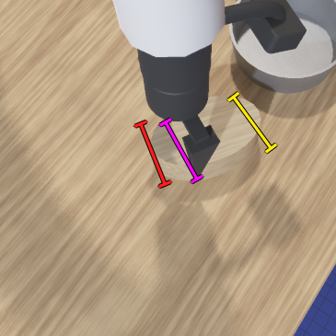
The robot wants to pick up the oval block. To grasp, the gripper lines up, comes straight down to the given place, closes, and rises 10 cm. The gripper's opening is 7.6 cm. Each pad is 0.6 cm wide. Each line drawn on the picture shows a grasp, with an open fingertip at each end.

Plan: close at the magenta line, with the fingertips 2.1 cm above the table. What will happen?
It's held firmly, and lifts cleanly.
